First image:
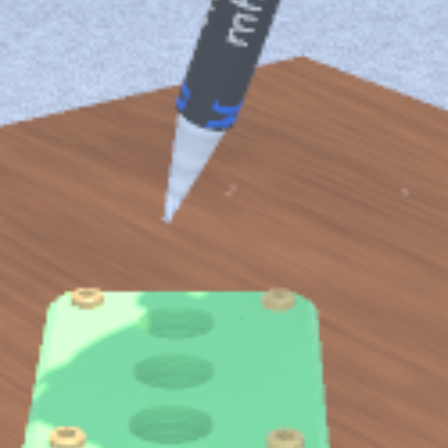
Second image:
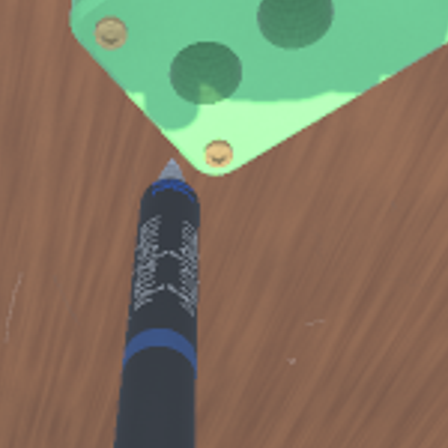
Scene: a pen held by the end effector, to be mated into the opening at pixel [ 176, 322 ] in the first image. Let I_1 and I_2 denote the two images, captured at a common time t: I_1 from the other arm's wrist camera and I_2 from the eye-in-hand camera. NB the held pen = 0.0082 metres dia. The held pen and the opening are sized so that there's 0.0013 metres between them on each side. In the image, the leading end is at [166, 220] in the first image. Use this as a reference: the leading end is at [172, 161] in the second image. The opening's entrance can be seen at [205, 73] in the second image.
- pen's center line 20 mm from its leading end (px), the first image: [211, 96]
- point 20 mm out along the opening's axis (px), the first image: [176, 183]
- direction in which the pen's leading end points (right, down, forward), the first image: [-0.30, 0.68, 0.67]
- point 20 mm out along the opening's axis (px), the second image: [208, 168]
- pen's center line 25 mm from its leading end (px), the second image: [168, 229]
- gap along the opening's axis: 12.0 mm
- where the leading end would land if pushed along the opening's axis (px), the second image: [172, 106]
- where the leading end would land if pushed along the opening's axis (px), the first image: [166, 301]

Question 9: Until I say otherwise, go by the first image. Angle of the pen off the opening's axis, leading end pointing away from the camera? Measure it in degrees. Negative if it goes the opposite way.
12

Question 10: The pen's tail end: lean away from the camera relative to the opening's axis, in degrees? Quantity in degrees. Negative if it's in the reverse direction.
-12

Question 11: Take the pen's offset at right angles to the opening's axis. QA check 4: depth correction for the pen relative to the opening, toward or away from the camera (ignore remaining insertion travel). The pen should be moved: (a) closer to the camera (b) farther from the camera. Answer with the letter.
a

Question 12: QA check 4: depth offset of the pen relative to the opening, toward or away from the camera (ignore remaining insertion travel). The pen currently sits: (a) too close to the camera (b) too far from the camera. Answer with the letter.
b

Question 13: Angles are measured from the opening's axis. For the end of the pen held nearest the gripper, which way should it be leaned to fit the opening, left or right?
left

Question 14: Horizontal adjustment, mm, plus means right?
1.3 mm

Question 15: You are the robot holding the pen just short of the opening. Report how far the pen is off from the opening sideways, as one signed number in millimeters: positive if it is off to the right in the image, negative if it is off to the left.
-1.3 mm
